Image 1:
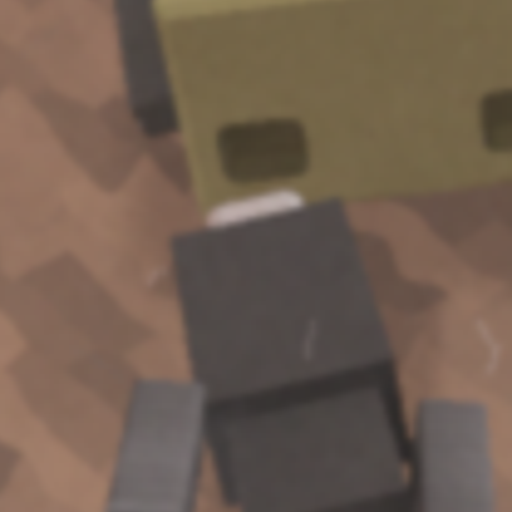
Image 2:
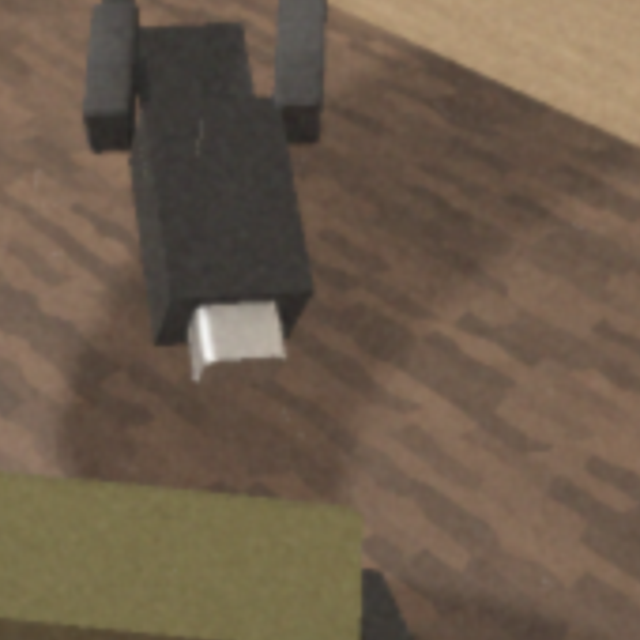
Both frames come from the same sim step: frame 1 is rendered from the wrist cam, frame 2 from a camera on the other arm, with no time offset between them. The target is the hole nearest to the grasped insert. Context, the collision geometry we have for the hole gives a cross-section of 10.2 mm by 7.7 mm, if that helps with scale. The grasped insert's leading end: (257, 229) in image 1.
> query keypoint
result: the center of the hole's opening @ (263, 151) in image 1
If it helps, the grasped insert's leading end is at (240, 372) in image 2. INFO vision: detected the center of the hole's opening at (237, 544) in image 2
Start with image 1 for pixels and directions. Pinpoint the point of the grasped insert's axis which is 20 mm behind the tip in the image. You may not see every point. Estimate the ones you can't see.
(284, 337)
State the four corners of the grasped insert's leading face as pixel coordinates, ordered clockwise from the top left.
(205, 210), (296, 189), (309, 247), (220, 268)
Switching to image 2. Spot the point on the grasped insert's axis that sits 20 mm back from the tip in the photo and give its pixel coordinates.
(216, 228)
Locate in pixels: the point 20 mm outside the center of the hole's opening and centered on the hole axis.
(245, 387)
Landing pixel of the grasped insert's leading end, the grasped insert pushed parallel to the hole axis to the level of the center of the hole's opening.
(231, 539)
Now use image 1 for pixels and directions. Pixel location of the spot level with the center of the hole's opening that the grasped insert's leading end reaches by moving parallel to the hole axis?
(270, 137)
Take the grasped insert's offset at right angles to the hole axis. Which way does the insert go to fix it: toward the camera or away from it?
Away from the camera, 2 mm.
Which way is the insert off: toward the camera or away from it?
Toward the camera, 2 mm.
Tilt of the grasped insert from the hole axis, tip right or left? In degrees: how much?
left, 11 degrees
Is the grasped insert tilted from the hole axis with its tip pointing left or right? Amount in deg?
left, 11 degrees
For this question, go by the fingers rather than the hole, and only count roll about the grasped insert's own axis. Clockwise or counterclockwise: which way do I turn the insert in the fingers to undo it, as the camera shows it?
clockwise
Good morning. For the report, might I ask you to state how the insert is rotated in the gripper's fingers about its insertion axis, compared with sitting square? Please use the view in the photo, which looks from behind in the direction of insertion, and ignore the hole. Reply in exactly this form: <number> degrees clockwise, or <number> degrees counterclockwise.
14 degrees counterclockwise
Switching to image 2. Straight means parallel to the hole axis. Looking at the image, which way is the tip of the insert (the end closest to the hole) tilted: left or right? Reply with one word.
right
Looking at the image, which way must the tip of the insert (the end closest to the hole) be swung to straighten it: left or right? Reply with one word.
left
